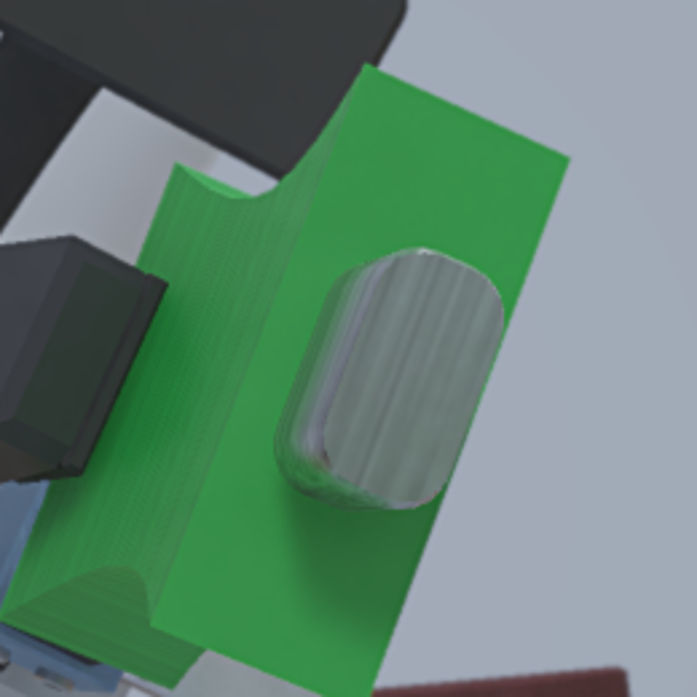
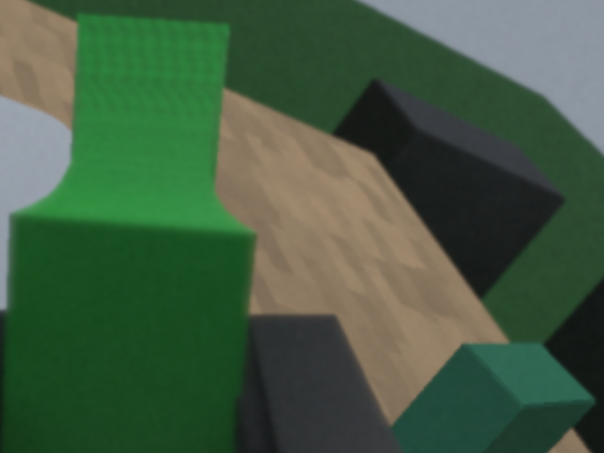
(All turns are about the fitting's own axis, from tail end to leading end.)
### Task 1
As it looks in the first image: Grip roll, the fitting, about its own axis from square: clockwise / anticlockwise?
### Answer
anticlockwise
